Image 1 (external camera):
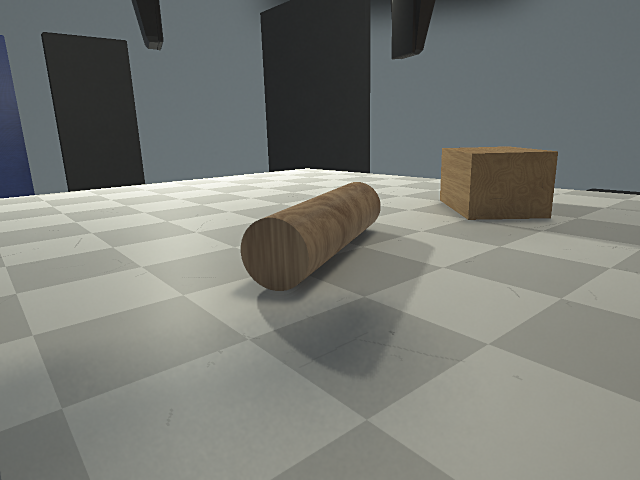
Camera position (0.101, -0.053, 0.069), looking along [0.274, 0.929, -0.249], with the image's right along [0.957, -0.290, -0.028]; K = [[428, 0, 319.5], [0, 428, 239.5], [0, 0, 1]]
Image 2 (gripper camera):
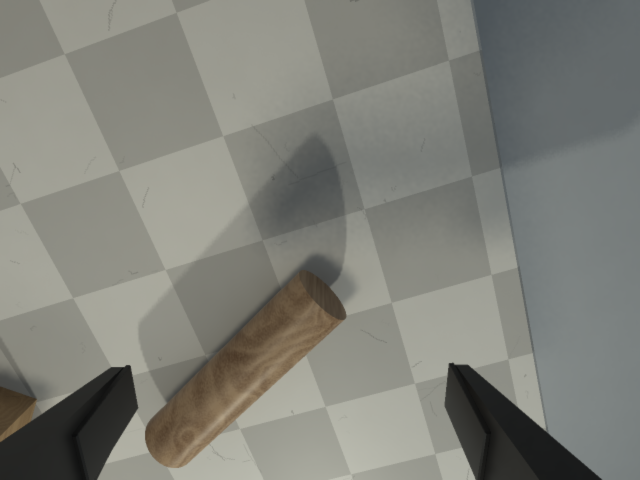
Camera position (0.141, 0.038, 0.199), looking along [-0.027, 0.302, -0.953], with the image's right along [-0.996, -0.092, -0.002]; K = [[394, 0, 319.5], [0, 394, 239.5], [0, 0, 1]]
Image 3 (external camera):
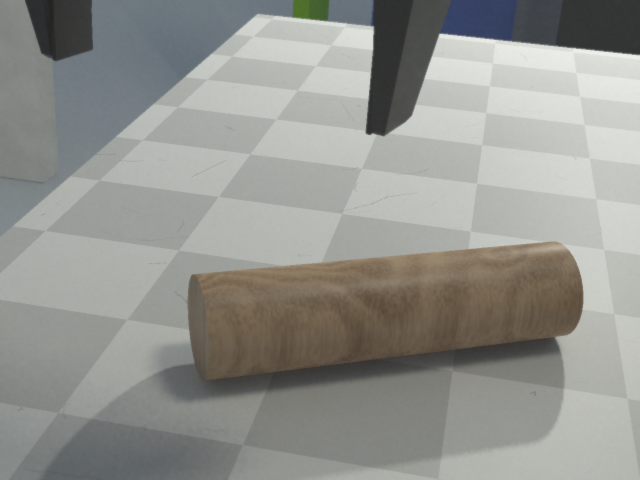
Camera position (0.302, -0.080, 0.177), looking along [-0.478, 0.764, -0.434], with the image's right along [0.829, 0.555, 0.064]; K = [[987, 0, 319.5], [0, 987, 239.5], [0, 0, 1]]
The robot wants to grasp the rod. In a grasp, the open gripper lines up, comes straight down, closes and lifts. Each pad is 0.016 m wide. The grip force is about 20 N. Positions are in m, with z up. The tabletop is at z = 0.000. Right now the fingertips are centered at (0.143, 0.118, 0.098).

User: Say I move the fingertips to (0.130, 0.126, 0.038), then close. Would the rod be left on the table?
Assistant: Yes

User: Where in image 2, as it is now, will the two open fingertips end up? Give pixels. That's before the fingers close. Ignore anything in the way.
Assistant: (222, 317) and (430, 315)
